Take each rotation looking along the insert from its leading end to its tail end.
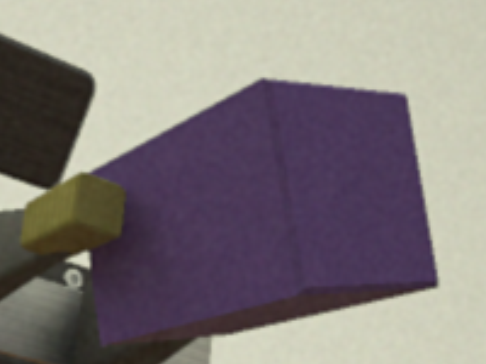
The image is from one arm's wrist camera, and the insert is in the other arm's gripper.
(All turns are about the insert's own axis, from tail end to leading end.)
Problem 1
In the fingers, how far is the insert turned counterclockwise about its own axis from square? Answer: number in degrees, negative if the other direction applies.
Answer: 17

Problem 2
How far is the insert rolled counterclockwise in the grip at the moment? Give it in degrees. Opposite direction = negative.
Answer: 17
